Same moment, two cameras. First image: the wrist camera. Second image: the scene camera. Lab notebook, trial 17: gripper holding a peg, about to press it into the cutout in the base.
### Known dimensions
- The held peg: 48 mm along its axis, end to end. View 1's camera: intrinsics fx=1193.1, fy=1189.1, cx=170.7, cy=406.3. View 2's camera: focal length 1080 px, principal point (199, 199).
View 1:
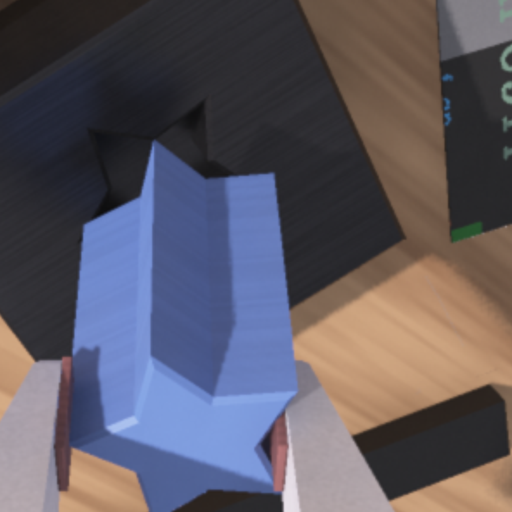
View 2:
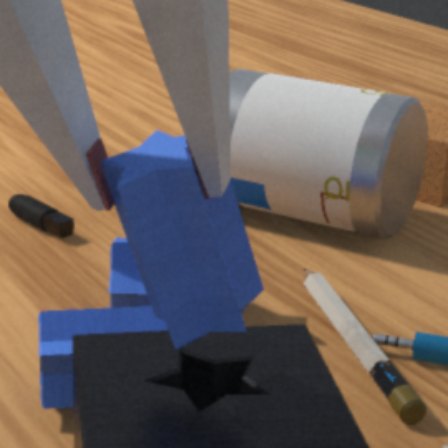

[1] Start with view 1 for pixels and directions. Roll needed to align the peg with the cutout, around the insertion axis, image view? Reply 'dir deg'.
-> ccw 27
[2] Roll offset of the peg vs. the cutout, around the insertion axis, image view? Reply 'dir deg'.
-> cw 27
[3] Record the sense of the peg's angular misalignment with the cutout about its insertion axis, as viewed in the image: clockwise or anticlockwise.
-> clockwise
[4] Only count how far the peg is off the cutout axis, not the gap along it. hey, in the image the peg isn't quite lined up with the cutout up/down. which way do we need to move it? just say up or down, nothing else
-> down
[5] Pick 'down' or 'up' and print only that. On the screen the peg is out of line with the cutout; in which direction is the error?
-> up
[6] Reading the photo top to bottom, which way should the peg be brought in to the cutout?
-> Toward the bottom
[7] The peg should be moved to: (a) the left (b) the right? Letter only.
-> b
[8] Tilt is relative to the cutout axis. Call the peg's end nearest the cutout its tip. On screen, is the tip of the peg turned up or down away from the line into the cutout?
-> up
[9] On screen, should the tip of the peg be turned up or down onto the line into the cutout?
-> down
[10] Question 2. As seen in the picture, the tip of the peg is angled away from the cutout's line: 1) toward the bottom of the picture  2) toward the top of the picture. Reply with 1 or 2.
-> 2
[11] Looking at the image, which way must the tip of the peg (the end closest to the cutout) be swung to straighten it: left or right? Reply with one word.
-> left
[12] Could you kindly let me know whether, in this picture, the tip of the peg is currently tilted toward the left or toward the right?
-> The tip is tilted toward the right.
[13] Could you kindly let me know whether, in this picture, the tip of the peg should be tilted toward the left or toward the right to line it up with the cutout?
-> The tip should be tilted toward the left.
